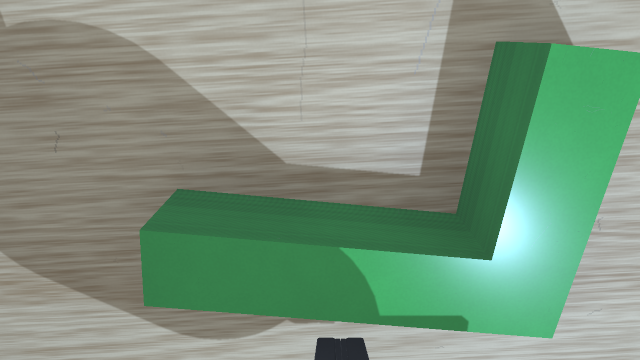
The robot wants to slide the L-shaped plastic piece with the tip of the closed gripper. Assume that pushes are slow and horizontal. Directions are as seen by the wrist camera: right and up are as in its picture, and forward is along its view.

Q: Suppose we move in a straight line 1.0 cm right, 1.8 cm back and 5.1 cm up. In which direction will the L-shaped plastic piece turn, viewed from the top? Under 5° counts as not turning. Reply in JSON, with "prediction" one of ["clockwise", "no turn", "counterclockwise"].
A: {"prediction": "clockwise"}

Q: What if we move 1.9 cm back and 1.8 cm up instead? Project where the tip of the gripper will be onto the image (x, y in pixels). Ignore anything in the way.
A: [342, 327]

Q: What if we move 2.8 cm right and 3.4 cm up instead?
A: [414, 265]
